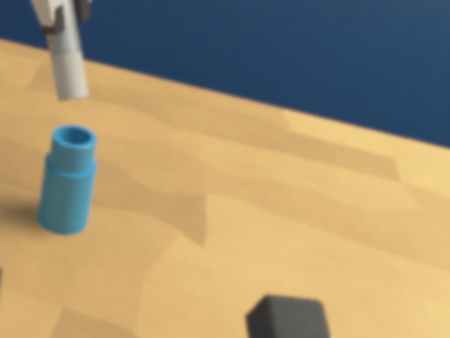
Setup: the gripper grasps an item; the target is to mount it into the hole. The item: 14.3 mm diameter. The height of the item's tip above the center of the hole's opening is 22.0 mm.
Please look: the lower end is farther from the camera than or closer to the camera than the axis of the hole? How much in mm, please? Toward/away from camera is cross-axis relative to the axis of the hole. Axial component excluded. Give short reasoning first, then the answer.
Lower end at (73, 99), hole at (74, 135)
Gap along the axis ≈ 22.0 mm
Pushed straight in, it lands at (67, 140)
Its miss has a component of 5.4 px closer to the camera
Scale that way ≈ 1.06 px/mm
Offset = 5.4 / 1.06 = 5.1 mm
Answer: 5.1 mm closer
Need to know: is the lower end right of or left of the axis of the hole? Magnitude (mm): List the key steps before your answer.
Lower end at (73, 99), hole at (74, 135)
Gap along the axis ≈ 22.0 mm
Pushed straight in, it lands at (67, 140)
Its miss has a component of 6.2 px left
Scale that way ≈ 2.09 px/mm
Offset = 6.2 / 2.09 = 3.0 mm
Answer: 3.0 mm left
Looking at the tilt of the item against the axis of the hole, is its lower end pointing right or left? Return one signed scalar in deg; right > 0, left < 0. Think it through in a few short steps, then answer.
Lower end at (73, 99)
20 mm back along its center line: (66, 56)
If it were straight, that would be at (78, 59)
The difference has a component of 13.4 px left
At about 2.2 px/mm, that's 13.4 / 2.2 = 6.1 mm
Its top leans asin(6.1 / 20) = 18° that way, so its lower end points right
Answer: 18
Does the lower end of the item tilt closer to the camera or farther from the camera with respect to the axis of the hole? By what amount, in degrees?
26° closer
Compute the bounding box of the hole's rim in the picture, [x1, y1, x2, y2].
[57, 127, 91, 144]
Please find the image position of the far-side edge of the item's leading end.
(75, 98)
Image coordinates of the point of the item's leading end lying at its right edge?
(88, 96)
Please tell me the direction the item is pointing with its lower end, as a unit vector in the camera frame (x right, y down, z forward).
[0.17, 0.98, -0.03]
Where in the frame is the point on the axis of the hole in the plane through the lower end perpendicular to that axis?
(80, 95)
